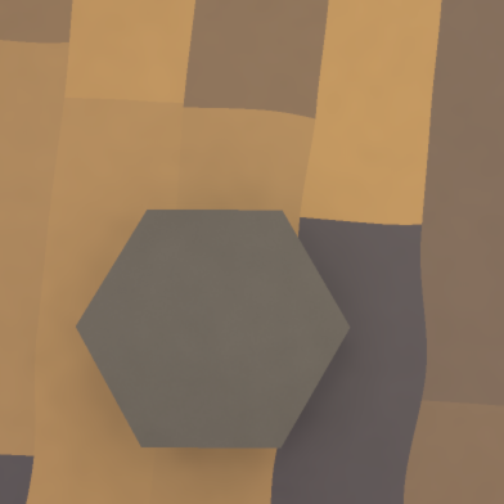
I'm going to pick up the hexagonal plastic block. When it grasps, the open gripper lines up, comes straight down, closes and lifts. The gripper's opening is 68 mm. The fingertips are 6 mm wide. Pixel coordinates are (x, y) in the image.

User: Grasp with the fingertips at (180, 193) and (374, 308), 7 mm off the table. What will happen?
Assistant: It slips out as the fingers close.
